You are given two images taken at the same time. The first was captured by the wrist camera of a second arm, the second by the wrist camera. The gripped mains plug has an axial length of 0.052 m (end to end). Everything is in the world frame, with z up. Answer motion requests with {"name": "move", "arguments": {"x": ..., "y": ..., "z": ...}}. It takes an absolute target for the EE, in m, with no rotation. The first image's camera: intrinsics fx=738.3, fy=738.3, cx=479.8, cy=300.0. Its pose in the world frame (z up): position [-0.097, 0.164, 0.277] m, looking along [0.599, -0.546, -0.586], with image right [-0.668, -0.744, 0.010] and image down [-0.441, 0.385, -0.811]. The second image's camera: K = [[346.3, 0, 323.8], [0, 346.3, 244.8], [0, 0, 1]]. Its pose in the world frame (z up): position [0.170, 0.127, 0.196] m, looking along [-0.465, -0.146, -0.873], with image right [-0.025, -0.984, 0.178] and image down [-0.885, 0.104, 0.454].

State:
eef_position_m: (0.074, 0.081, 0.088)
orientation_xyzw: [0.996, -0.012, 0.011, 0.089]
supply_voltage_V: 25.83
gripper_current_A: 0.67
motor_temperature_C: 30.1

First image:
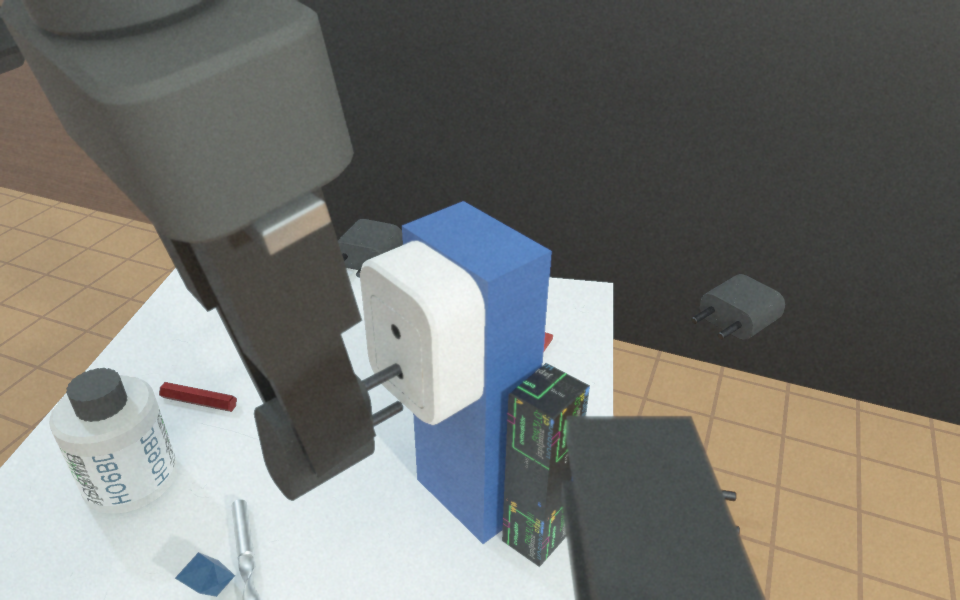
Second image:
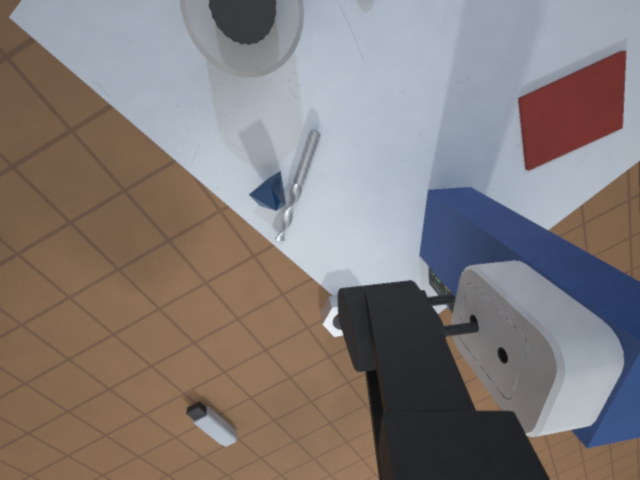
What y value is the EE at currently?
0.081 m

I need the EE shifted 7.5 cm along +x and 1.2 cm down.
{"name": "move", "arguments": {"x": 0.149, "y": 0.081, "z": 0.076}}
